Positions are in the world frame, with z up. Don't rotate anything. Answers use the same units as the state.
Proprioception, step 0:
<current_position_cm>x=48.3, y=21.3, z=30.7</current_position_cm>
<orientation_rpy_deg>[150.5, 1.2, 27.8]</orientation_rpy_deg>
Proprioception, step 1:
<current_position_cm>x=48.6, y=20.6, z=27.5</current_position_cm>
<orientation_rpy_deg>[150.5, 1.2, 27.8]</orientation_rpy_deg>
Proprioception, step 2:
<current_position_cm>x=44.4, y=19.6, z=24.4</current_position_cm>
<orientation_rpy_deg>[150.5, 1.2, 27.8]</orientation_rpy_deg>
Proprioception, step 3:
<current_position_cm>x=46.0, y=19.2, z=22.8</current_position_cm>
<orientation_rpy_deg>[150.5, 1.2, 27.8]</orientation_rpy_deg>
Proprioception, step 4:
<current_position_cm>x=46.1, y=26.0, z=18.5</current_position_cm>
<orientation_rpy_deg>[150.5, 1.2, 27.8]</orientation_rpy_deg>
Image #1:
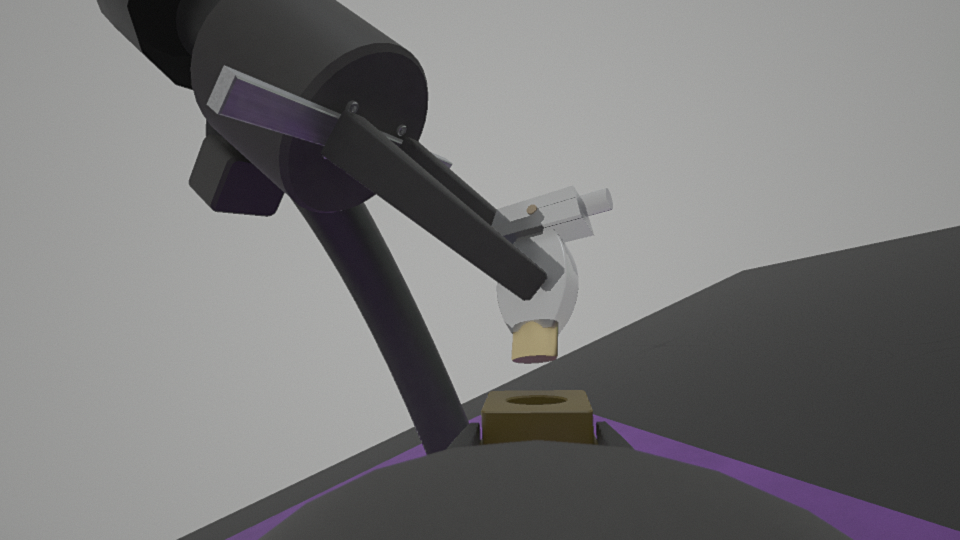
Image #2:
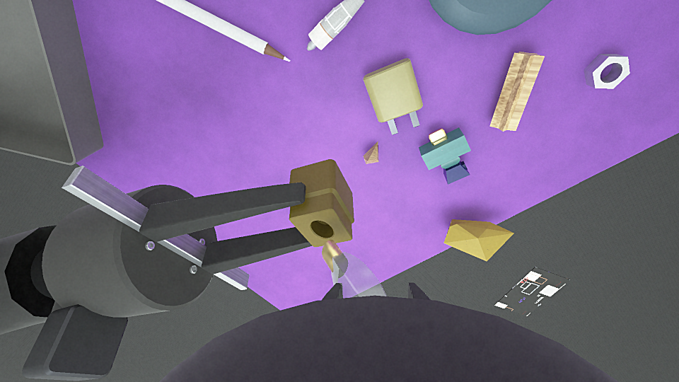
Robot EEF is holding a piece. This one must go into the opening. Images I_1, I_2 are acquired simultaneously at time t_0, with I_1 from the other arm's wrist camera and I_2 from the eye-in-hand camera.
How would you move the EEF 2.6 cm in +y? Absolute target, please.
x=46.1, y=28.6, z=18.5
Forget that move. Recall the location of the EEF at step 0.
x=48.3, y=21.3, z=30.7
